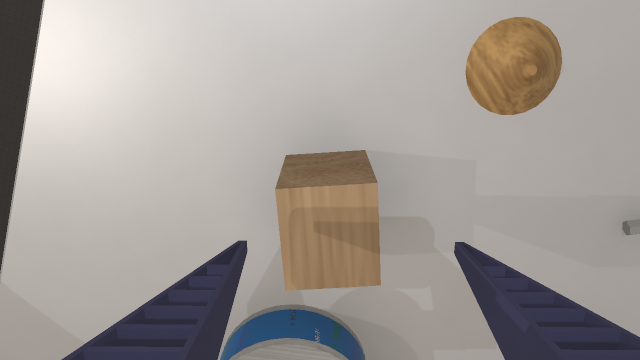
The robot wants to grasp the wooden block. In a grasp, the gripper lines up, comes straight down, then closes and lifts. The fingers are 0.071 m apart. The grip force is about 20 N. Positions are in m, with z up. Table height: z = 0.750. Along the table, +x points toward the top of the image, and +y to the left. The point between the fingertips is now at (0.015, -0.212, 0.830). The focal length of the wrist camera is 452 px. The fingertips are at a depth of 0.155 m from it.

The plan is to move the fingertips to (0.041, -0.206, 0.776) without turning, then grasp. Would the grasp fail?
Yes.

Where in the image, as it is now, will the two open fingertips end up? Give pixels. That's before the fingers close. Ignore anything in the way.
(250, 138) and (411, 139)
